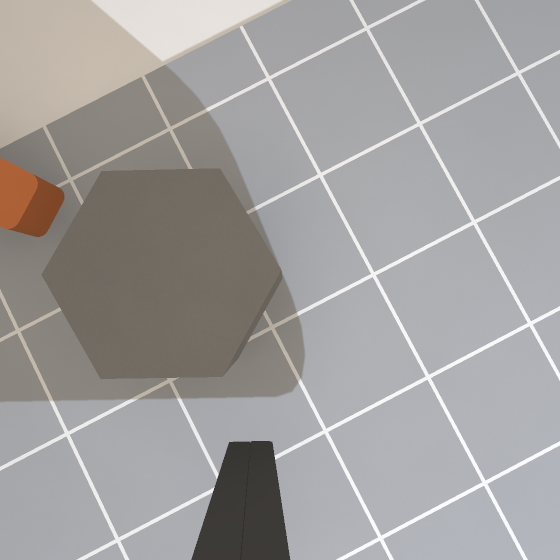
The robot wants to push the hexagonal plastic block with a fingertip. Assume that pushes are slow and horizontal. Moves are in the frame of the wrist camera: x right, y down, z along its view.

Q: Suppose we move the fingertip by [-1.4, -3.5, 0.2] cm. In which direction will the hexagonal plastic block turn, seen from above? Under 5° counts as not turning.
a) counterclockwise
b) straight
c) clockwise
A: b
